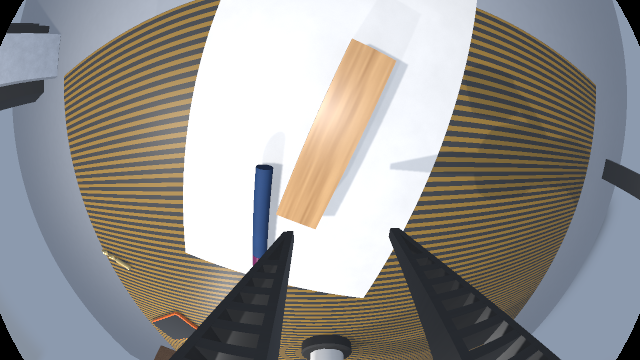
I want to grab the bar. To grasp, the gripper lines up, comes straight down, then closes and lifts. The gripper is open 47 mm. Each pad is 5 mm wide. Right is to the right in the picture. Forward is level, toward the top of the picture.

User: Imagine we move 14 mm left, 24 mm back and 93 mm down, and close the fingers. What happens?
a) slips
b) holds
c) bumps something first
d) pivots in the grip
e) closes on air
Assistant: c
